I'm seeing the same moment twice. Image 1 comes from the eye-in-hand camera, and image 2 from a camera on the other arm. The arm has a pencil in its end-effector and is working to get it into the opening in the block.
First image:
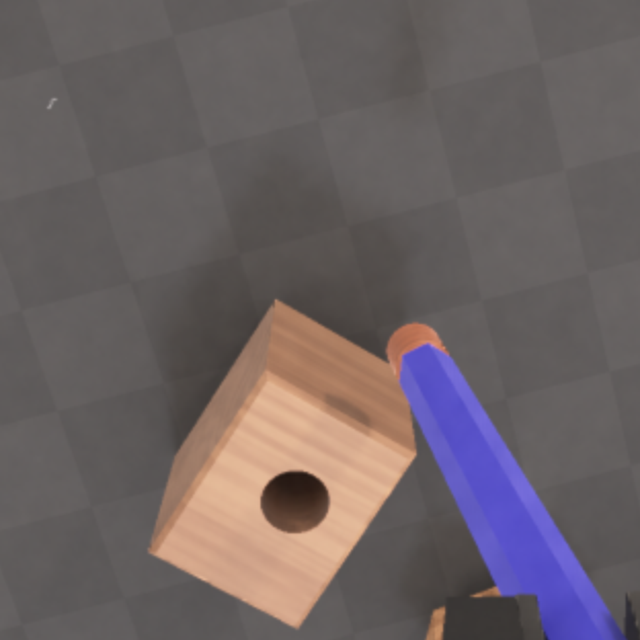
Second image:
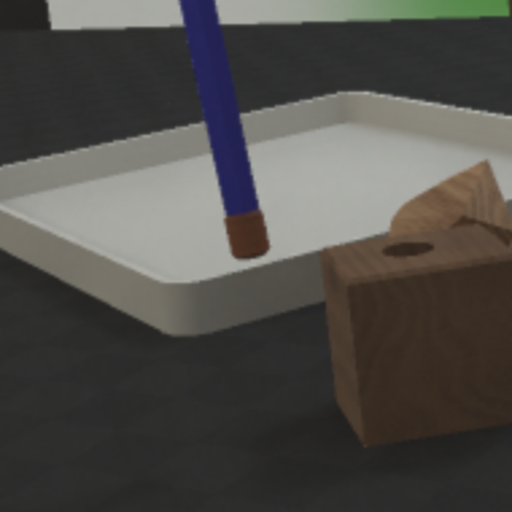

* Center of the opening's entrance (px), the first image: (295, 502)
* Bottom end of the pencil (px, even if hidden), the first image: (412, 347)
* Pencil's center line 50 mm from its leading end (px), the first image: (496, 499)
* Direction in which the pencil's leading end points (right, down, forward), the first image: [-0.20, -0.23, 0.95]
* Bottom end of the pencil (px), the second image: (252, 256)
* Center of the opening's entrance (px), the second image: (407, 249)
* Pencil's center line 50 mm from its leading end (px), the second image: (200, 15)
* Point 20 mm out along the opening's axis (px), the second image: (397, 154)
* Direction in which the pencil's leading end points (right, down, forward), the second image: [0.21, 0.97, 0.10]
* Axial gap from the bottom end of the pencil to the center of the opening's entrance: 3.2 mm
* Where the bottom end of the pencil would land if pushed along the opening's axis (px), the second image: (253, 271)
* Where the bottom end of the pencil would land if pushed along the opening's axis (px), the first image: (411, 339)
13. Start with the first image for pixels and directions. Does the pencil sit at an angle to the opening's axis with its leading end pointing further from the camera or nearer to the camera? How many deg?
Further, 1 degree
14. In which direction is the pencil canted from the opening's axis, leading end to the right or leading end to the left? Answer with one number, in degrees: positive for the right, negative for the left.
-7
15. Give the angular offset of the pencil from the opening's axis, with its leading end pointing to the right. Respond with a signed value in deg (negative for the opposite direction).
-7
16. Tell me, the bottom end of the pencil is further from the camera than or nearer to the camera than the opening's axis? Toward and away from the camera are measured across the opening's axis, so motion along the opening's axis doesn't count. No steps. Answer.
Nearer
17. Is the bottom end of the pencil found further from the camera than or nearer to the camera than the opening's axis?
Nearer
